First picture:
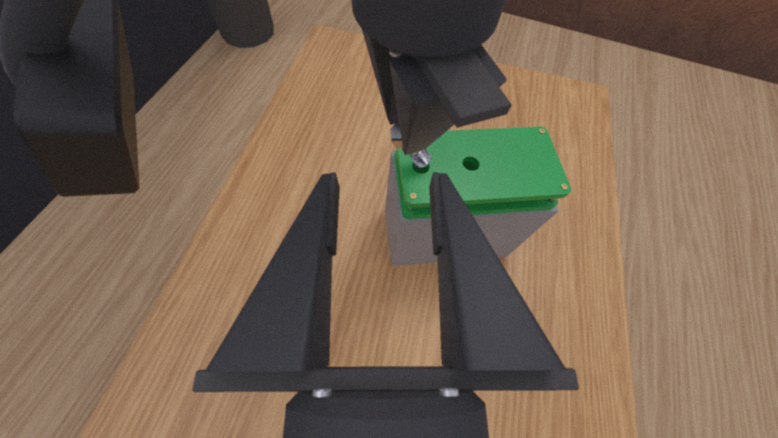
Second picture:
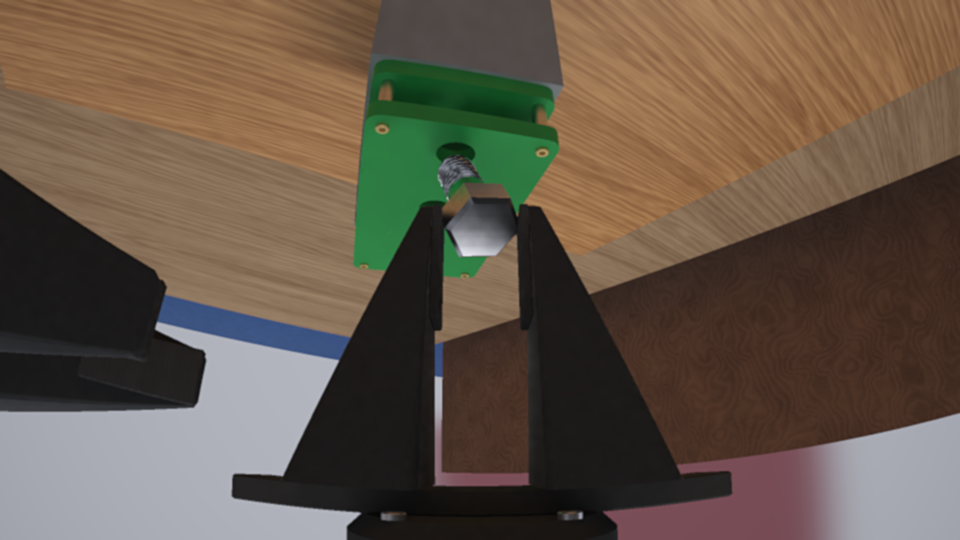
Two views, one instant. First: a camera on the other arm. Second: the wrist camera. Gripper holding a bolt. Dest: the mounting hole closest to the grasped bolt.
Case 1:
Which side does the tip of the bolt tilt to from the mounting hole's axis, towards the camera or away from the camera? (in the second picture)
Away
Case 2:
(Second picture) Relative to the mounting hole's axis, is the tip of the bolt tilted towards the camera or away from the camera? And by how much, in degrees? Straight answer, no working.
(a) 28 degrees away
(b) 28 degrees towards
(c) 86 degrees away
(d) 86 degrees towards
a
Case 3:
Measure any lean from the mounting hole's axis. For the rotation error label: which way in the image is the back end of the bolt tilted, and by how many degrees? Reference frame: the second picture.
Right, 14°
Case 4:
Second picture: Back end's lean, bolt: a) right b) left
a
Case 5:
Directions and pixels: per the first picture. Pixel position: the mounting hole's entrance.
[420, 166]
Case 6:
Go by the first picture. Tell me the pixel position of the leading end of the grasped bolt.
[423, 161]
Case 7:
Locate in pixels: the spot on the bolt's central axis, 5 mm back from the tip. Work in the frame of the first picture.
[420, 156]
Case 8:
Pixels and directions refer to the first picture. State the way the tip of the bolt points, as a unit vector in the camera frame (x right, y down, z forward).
[0.47, 0.48, 0.74]
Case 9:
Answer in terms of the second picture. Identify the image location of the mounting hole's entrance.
[455, 154]
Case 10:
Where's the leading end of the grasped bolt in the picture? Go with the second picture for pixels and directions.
[455, 170]
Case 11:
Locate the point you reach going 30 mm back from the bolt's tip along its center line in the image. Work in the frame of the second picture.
[481, 222]
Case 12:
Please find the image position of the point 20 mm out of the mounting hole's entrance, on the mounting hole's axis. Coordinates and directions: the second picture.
[454, 207]
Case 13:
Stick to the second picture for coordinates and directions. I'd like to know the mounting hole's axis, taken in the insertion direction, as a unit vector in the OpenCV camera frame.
[0.00, -0.92, 0.38]
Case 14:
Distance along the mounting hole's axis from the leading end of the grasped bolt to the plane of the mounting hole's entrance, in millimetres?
5.8 mm
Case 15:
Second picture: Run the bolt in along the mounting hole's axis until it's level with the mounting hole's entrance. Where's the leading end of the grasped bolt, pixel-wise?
[455, 155]
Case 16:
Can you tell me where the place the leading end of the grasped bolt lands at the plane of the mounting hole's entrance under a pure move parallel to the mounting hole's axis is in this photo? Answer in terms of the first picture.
[422, 165]
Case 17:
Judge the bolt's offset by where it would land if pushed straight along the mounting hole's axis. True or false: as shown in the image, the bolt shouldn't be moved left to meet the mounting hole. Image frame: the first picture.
False
